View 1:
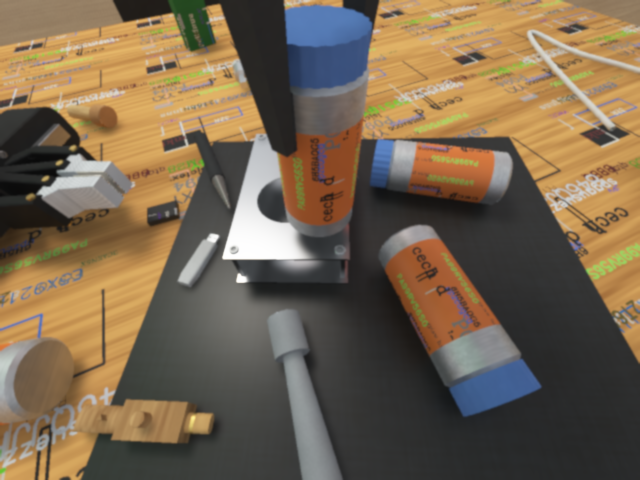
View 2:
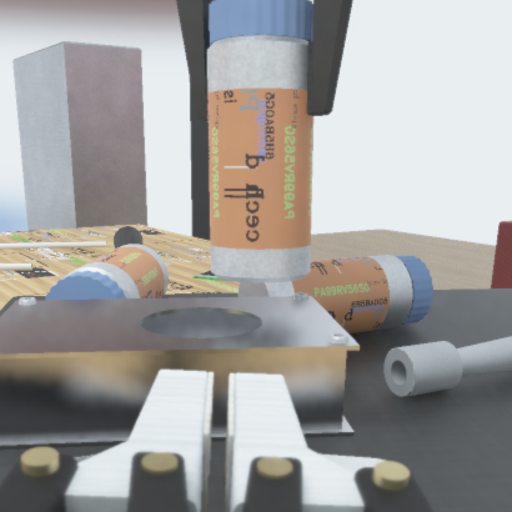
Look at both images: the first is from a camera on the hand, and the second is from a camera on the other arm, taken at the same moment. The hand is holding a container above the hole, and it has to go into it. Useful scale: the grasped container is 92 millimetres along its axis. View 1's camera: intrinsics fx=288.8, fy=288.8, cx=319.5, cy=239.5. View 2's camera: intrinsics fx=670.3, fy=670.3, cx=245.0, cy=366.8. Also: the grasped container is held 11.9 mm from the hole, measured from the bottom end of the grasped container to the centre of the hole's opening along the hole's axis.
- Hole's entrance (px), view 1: (289, 197)
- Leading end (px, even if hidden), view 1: (319, 213)
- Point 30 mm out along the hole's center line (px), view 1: (282, 161)
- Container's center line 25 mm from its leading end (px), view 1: (318, 180)
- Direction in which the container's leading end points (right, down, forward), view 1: [0.01, 0.59, 0.81]
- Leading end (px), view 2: (260, 275)
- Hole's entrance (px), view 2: (201, 321)
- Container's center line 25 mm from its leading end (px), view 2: (260, 208)
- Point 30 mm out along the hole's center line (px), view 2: (200, 235)
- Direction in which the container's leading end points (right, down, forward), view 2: [0.00, 0.96, 0.28]
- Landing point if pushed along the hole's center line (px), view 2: (259, 306)
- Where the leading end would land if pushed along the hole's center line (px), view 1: (319, 225)

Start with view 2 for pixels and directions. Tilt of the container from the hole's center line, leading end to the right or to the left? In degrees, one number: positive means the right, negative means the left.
1

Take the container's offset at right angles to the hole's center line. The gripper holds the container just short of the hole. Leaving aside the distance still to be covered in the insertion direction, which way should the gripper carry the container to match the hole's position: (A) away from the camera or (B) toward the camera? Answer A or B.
B

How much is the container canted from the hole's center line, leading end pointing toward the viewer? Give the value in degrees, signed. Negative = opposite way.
2

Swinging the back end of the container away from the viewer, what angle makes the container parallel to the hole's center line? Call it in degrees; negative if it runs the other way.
-2

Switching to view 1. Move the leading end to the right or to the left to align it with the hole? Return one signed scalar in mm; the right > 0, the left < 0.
-17

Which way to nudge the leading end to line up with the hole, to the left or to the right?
Left
